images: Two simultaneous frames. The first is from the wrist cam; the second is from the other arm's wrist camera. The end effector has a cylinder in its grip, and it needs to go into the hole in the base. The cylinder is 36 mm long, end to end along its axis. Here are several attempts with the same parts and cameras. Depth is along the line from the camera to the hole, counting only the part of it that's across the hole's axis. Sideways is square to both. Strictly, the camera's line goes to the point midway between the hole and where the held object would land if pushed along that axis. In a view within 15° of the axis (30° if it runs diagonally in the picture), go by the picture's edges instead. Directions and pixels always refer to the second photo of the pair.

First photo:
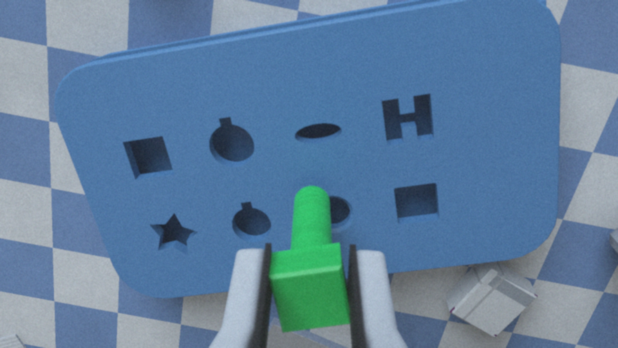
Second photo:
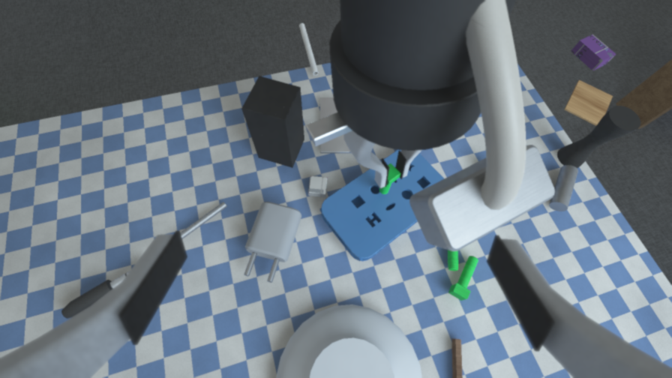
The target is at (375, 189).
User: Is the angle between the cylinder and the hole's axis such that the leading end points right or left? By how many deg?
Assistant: 2° right

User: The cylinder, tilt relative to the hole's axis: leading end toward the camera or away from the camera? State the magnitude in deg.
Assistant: 2° away

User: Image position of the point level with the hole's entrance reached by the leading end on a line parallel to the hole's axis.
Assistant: (383, 192)

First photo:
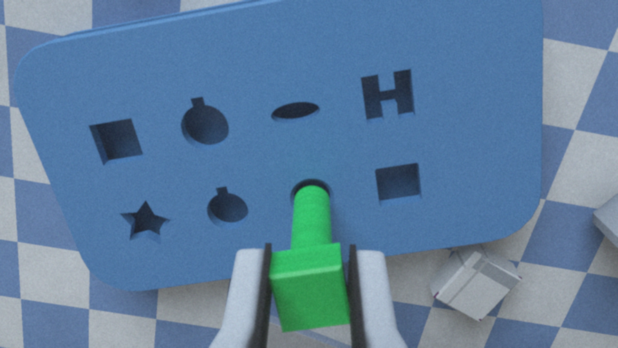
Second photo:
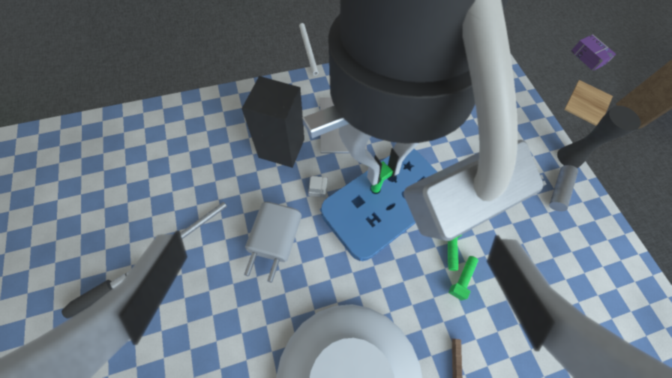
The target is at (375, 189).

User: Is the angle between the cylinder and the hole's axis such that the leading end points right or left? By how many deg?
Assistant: 0°

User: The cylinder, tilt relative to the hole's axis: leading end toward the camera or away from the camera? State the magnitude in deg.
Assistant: 0°

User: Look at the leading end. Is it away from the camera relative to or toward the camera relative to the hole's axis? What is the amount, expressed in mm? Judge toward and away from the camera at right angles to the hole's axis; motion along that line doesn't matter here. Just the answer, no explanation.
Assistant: 0.0 mm

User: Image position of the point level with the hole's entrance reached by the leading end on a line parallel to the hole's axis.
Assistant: (375, 189)
